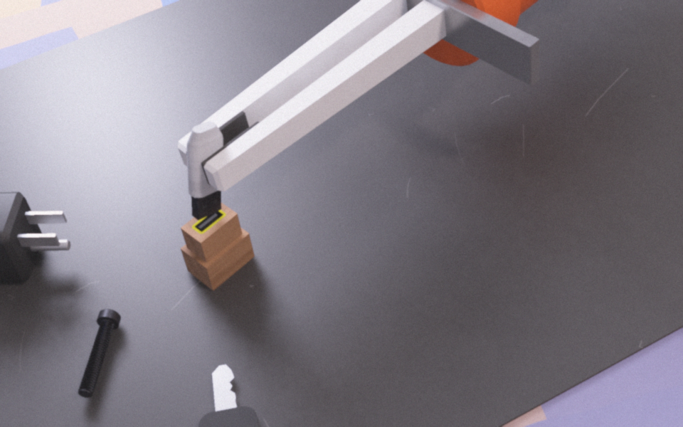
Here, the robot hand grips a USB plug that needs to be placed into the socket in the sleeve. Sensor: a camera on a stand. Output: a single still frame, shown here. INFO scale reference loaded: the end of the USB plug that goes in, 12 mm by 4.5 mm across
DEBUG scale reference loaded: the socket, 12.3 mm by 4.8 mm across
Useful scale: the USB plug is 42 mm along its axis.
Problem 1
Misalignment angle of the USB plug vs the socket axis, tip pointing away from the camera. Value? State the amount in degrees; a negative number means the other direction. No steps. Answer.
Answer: -8

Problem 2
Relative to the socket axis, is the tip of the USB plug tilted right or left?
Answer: left

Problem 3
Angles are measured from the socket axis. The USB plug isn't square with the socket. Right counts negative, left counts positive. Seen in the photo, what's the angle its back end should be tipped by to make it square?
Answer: 11°

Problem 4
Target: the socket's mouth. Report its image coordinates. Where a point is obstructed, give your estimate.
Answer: (209, 220)

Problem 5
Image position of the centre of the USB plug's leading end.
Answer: (206, 212)

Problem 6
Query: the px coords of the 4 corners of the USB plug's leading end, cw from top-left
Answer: (191, 215), (215, 204), (221, 209), (198, 221)

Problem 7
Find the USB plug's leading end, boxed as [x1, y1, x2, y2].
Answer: [191, 204, 221, 221]

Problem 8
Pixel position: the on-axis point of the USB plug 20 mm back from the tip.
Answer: (205, 173)

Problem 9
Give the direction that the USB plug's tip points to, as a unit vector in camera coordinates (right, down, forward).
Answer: [-0.06, 0.79, 0.61]

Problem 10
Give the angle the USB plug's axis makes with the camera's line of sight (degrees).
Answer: 52

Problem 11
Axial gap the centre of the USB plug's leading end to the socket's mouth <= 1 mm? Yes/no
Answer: no

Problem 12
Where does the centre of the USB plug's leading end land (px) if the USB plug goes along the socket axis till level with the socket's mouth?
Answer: (209, 220)

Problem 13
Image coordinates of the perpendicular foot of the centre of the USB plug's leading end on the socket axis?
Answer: (206, 212)
